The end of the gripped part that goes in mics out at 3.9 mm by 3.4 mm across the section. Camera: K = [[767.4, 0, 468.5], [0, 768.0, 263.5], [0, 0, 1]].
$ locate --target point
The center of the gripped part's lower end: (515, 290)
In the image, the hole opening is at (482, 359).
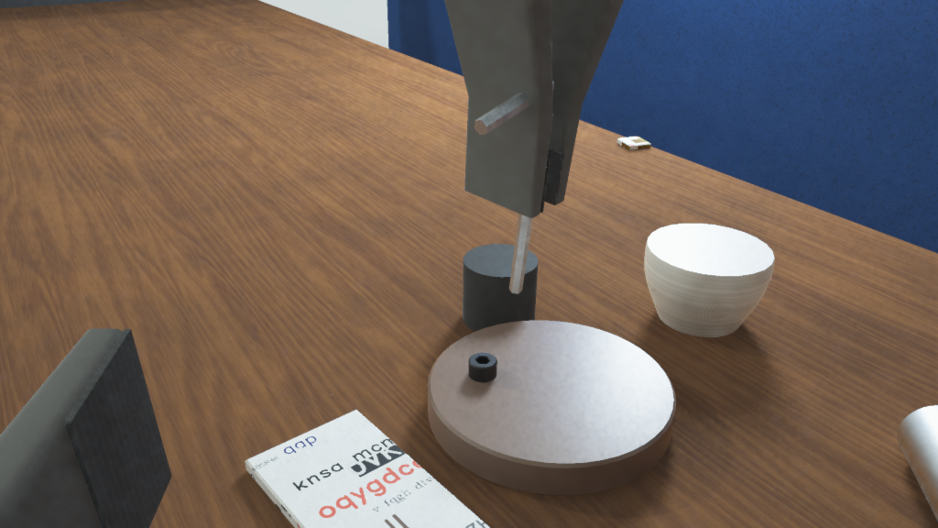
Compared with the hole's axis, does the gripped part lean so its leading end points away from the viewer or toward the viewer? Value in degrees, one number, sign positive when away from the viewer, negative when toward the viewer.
17

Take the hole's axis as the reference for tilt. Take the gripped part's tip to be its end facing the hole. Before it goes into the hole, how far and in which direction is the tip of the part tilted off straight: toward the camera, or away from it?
17° away from the camera

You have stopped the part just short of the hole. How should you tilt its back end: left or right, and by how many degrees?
Left, 3°

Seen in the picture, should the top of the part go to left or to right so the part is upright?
left

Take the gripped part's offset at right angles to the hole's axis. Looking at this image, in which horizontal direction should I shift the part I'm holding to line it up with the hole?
To the left.

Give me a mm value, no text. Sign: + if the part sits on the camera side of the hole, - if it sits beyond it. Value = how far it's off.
7.1

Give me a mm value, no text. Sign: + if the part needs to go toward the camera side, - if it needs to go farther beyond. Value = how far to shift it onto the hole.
-7.1

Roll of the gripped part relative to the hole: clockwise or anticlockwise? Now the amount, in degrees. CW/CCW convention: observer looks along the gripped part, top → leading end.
Hard to tell from this view: somewhere between 25° clockwise and 10° anticlockwise. I'd look again from closer, or from another side.

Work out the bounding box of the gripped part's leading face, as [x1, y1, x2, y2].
[509, 285, 521, 294]

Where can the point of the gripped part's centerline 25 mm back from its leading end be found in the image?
(524, 227)

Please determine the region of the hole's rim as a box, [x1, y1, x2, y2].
[476, 356, 489, 363]

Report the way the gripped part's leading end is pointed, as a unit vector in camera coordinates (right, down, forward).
[-0.05, 0.73, 0.69]

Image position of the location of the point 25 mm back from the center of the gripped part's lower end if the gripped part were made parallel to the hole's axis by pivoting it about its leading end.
(518, 213)

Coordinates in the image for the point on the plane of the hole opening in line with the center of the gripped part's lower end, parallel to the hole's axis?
(511, 373)
